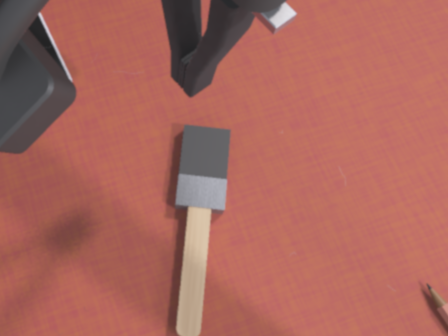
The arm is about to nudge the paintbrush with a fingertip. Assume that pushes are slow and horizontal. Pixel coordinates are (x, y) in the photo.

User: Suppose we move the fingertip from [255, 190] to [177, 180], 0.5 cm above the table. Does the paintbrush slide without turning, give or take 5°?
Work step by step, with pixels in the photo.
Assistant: In the photo, it goes mostly left.
The center of mass is at [199, 210].
The push's line passes above the center of mass.
Pushing left, above the center of mass, turns it counterclockwise.
Answer: No.
